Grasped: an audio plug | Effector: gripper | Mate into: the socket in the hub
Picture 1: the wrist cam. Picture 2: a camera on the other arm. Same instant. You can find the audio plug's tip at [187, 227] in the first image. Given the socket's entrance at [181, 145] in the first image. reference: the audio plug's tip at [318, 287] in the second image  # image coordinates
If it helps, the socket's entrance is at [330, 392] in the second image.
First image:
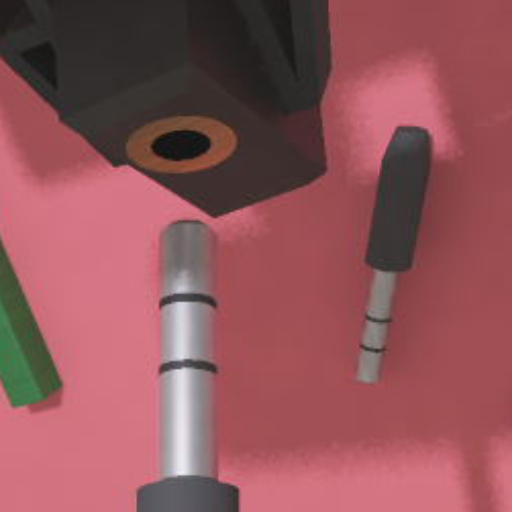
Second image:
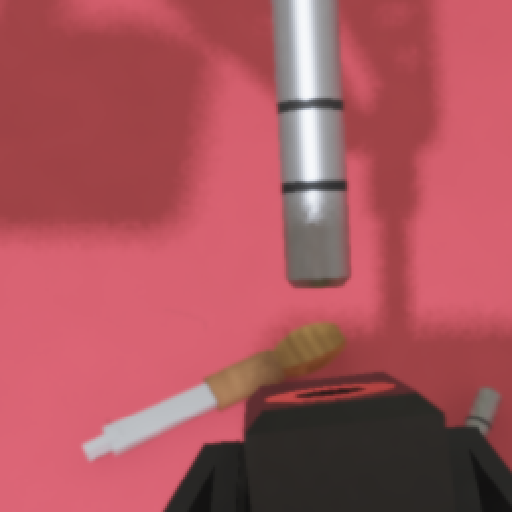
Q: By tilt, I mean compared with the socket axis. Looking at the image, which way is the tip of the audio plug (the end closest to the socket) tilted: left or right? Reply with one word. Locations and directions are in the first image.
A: right

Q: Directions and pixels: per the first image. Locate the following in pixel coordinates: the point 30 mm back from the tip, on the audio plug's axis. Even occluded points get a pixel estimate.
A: [188, 490]

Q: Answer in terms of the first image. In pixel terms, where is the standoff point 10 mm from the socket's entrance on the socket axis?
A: [187, 226]

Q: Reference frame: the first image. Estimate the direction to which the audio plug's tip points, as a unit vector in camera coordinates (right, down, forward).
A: [0.00, -0.97, 0.22]

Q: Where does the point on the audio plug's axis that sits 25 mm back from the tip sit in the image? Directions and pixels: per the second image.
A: [305, 23]

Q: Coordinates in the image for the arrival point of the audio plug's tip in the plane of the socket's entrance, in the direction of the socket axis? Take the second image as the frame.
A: [330, 392]

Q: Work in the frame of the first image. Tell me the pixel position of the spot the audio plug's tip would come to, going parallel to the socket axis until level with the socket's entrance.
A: [181, 145]

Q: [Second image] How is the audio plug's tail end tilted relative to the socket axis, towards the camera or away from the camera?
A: towards
